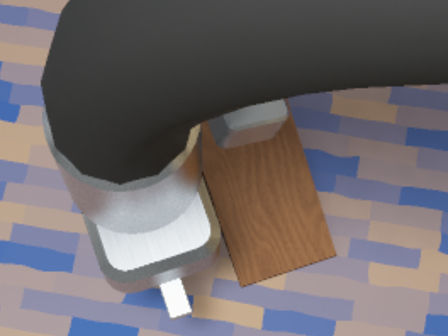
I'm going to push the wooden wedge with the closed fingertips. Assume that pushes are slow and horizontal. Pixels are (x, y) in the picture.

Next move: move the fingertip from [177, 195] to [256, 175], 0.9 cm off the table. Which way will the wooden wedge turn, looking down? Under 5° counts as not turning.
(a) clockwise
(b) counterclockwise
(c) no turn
c
